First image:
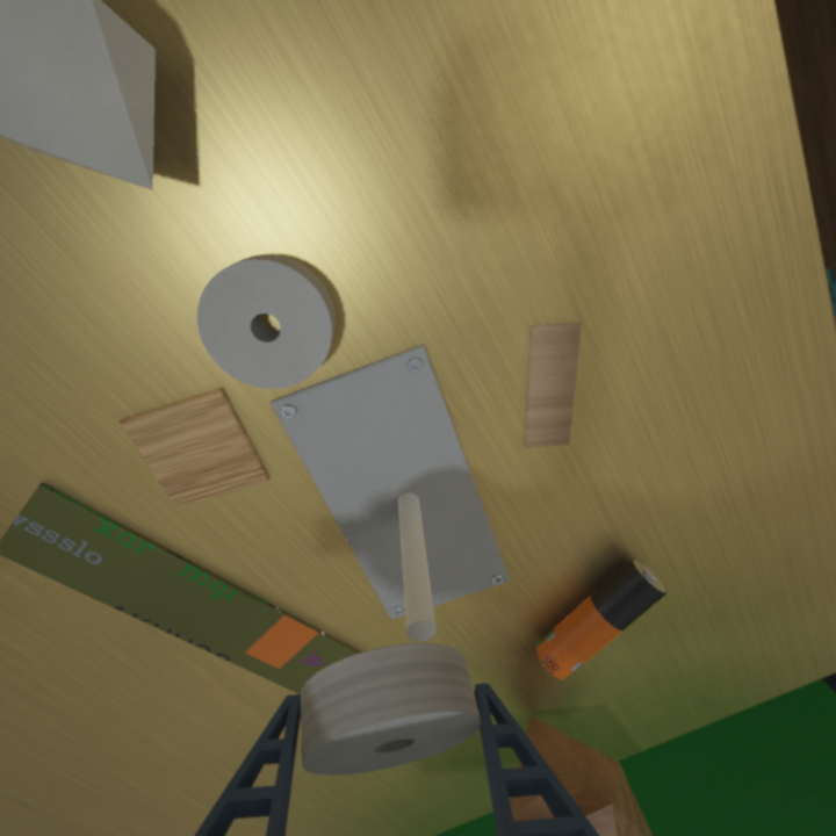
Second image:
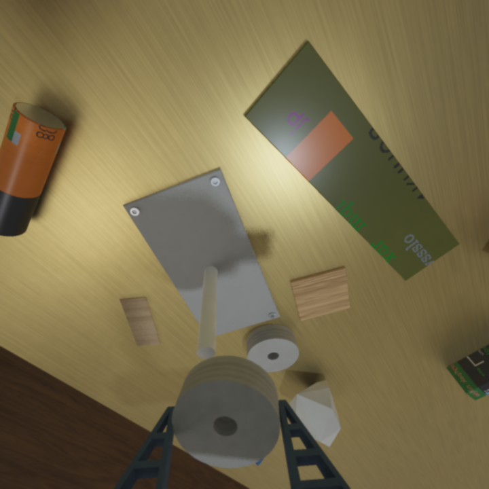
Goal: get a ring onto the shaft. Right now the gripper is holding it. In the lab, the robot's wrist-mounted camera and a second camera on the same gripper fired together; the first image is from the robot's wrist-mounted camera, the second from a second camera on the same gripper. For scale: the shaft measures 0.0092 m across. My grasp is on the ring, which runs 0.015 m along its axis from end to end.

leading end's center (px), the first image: (385, 679)
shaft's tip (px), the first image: (421, 630)
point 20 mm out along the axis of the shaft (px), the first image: (427, 693)
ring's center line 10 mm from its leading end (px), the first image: (391, 722)
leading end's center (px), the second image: (229, 396)
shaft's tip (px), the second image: (206, 352)
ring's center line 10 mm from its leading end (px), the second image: (226, 415)
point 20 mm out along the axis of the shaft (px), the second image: (203, 392)
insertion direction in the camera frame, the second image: [-0.07, -0.52, 0.85]
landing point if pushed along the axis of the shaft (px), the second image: (228, 359)
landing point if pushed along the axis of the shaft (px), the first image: (384, 619)

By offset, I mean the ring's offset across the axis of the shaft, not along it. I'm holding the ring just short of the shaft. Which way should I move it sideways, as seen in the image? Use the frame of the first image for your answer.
Right.

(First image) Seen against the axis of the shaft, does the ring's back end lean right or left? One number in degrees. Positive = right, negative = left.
6.9

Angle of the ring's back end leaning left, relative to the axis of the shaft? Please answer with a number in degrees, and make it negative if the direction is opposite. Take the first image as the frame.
-6.9

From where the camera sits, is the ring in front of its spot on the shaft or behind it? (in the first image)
in front

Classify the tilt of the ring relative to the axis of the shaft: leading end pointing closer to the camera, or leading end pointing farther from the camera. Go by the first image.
closer

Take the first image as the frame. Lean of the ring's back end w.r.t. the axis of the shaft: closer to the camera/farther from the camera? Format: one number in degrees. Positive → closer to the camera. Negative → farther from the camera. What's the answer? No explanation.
-17.2

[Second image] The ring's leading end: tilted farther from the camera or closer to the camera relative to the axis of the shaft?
farther

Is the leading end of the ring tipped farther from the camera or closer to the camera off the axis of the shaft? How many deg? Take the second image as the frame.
16.5° farther
